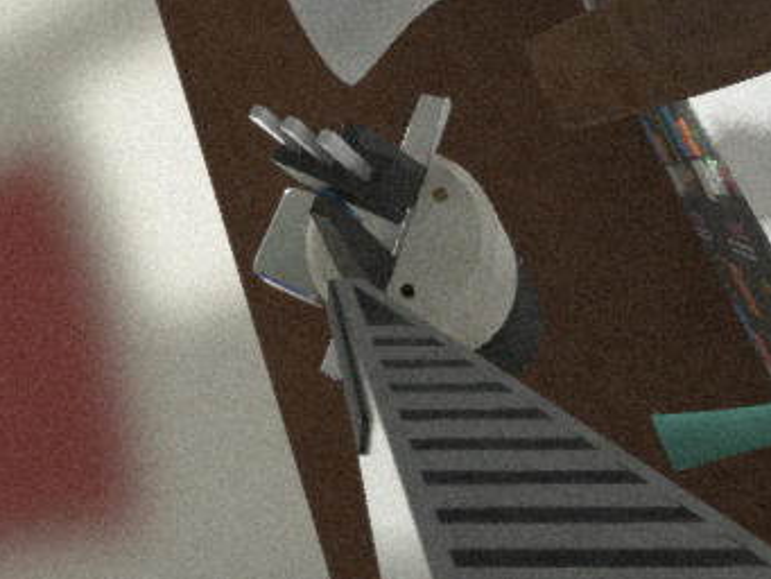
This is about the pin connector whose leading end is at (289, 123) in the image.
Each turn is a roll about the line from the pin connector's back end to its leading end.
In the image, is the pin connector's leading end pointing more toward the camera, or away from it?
toward
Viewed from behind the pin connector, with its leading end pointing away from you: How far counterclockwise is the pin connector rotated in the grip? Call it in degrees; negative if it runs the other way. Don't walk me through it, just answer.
9
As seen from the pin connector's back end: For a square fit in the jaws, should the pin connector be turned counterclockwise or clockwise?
clockwise
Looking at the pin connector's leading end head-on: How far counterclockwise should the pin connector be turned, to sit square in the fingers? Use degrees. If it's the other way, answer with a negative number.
9
